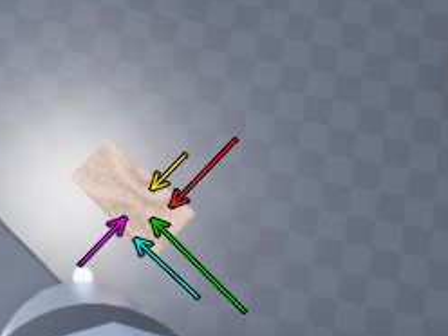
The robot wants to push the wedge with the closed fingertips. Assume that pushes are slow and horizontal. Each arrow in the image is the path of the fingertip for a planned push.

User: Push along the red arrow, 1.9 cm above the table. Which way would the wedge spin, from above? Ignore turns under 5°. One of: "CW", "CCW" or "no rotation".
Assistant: CW
